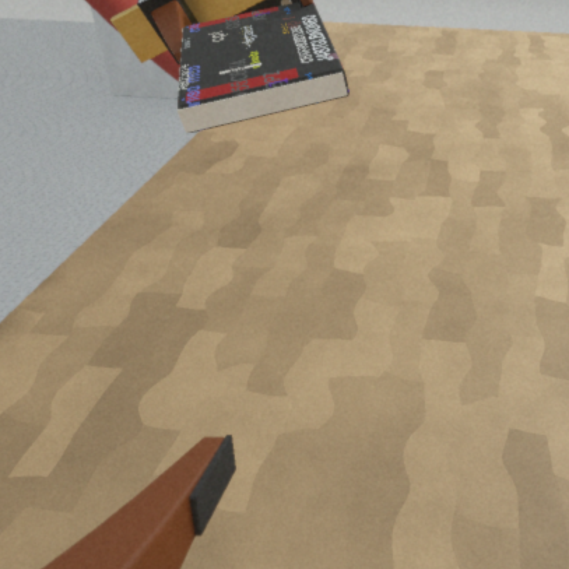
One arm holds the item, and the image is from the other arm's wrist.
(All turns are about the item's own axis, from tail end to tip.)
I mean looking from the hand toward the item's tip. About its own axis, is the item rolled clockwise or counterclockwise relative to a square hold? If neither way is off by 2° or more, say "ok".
Counterclockwise
